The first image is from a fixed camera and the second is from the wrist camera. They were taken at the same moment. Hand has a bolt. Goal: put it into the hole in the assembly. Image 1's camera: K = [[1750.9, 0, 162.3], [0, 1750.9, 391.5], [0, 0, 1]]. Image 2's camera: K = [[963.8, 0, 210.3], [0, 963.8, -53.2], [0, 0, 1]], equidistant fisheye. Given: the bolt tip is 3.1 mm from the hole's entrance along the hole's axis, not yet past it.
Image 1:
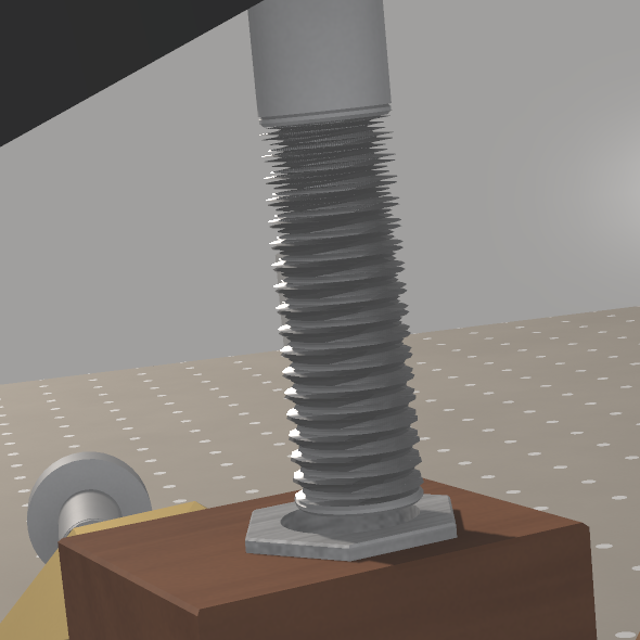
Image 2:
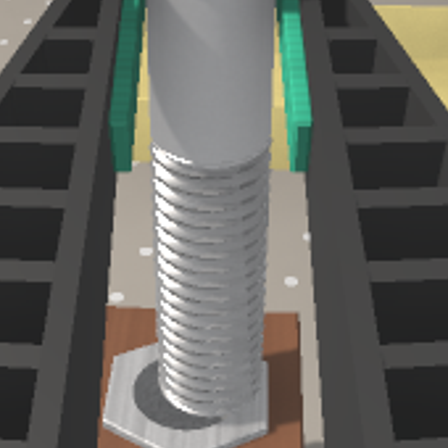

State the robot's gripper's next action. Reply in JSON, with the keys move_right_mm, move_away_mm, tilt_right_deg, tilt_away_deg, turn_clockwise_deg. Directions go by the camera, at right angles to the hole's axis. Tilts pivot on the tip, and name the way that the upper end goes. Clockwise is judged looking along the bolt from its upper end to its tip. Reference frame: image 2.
{"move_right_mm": -4.5, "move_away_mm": 0.9, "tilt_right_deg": 0, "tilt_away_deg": 0, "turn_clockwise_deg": 0}
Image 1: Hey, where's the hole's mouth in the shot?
(349, 515)
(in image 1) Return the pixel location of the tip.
(359, 501)
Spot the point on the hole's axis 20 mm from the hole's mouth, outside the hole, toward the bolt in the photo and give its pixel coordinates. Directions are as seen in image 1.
(338, 387)
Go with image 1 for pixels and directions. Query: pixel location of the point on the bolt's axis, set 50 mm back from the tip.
(329, 169)
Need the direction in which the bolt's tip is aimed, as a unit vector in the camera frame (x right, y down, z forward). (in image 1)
[0.11, 0.98, 0.16]
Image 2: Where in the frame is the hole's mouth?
(187, 390)
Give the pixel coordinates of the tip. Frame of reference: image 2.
(210, 382)
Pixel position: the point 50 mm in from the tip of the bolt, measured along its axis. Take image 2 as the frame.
(210, 174)
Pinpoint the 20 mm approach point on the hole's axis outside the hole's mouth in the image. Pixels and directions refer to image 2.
(185, 317)
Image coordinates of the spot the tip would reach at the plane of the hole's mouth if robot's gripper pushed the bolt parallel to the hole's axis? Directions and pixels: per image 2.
(210, 393)
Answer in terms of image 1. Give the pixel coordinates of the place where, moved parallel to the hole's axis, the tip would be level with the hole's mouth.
(361, 521)
